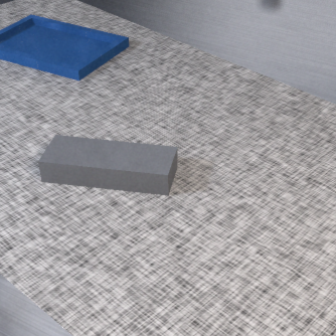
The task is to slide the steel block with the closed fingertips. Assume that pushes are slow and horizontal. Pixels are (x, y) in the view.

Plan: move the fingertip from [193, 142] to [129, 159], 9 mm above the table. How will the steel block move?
It slides, and turns clockwise by about 25° (seen from above).
